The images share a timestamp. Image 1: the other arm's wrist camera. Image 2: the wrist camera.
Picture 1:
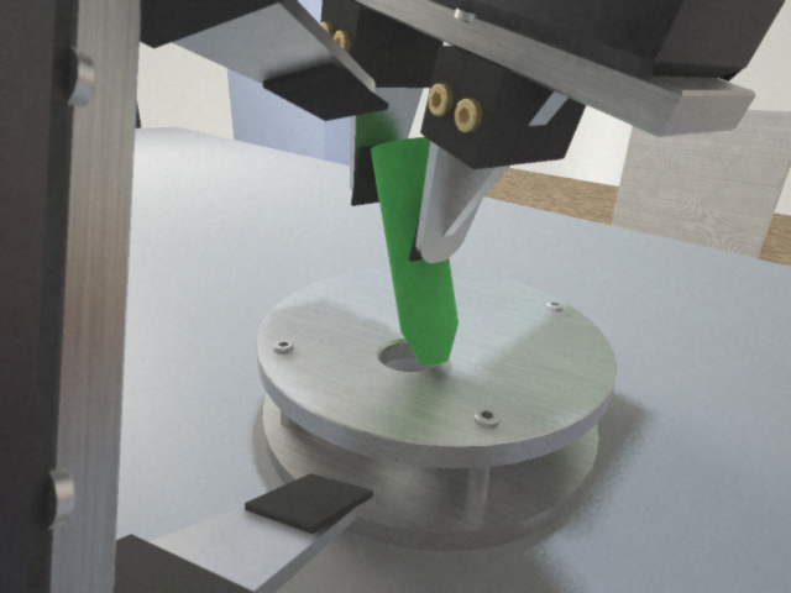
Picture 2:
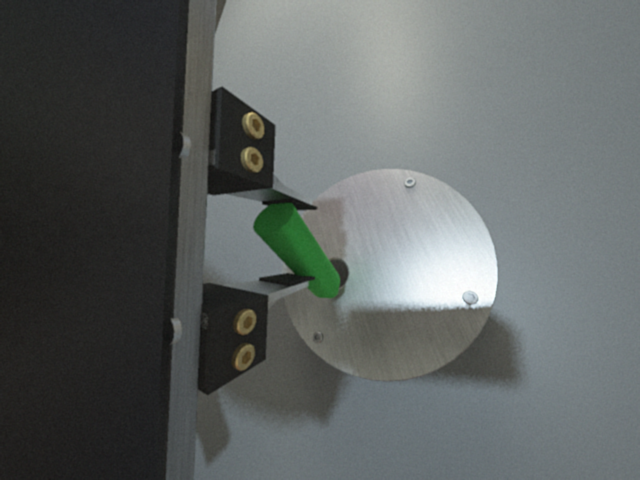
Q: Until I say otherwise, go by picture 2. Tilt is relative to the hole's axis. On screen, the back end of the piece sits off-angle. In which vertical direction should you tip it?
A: Down

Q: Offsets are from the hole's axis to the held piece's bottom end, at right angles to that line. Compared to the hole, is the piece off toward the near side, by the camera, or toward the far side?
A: Toward the near side, 3.1 mm.

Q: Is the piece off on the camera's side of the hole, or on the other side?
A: the camera's side

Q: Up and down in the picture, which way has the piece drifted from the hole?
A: Down
